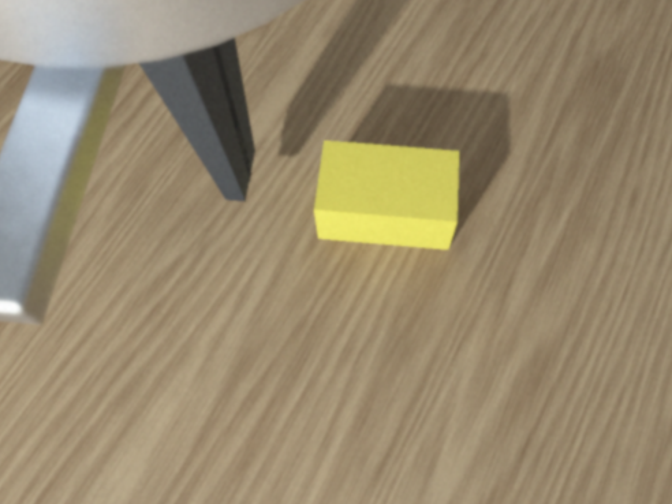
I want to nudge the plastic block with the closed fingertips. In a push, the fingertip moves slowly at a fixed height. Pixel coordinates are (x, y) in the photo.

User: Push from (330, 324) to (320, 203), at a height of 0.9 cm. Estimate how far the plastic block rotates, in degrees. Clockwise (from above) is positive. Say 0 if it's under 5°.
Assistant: 33
